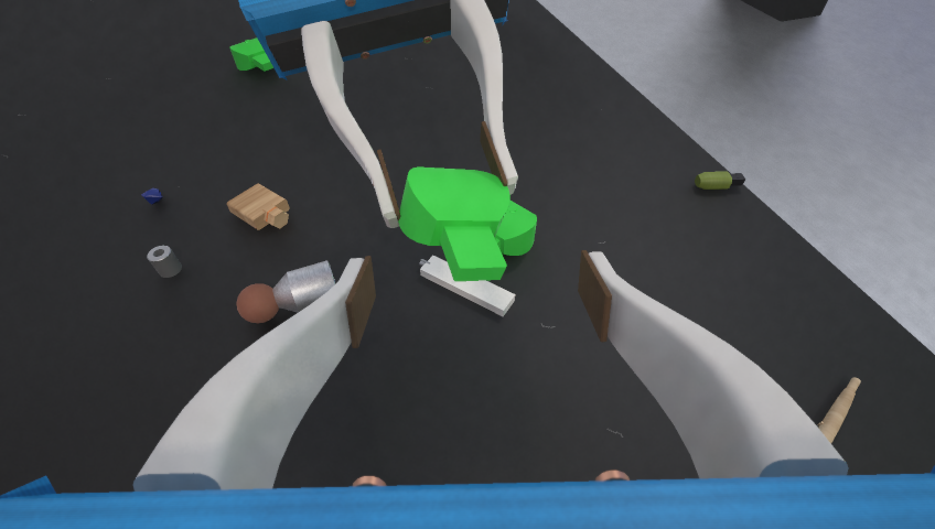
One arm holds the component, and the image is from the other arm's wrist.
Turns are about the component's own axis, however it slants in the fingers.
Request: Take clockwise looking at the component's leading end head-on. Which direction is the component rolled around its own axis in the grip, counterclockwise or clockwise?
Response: Clockwise
